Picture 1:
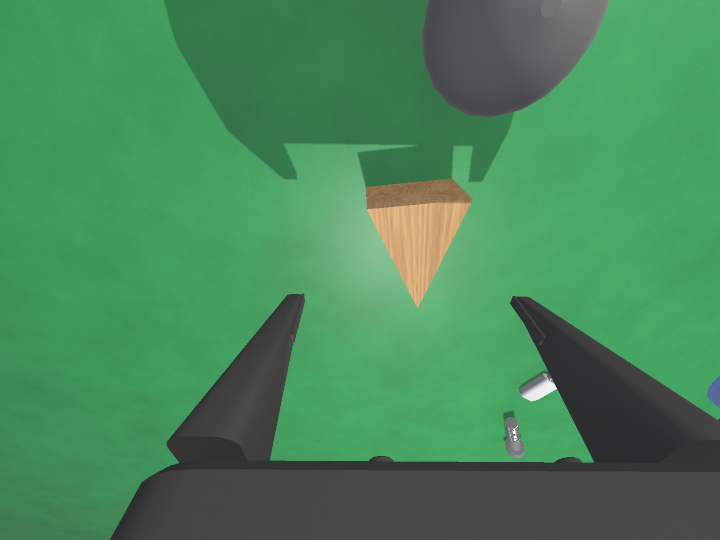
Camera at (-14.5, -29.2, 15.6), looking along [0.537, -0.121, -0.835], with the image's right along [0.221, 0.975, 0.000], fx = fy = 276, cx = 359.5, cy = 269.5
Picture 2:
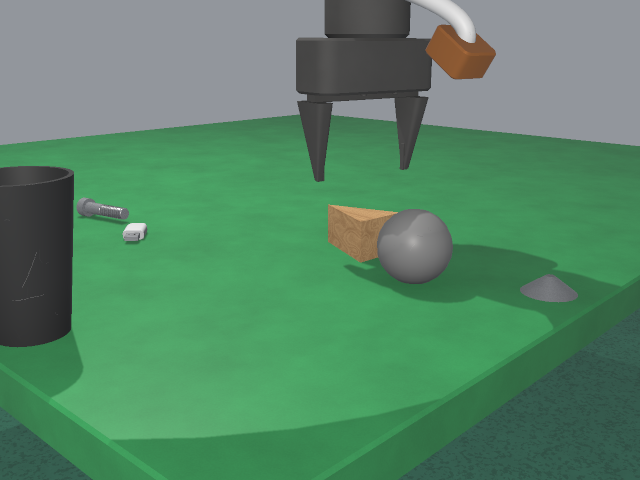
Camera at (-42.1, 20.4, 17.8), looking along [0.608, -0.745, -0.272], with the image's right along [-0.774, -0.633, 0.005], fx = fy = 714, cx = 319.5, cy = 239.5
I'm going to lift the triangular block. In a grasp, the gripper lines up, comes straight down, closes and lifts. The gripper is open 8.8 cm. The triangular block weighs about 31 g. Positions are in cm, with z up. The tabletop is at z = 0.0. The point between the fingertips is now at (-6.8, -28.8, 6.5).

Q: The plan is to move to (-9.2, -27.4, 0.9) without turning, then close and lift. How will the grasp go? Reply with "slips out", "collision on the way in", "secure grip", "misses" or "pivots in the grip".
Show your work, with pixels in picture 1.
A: Open fingertips: (332, 193) and (494, 196)
Their height above the table: 0.9 cm
Way in: clear.
The fingers overlap it by 2.6 cm from their tips.
Width at the pads: 4.6 cm
Once gripped, the pads press on it about 5° from head-on.
Weight: about 31 g
Center of mass: (413, 230), 2.0 cm horizontally from the middle of where it's gripped
The pads can hold that.
Answer: secure grip

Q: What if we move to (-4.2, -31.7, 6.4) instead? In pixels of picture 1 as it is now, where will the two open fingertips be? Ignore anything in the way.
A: (266, 347) and (446, 348)

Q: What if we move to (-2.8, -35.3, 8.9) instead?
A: (188, 422) and (380, 423)

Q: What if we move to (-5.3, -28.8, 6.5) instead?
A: (315, 322) and (508, 323)

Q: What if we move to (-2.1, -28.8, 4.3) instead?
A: (337, 335) and (488, 336)
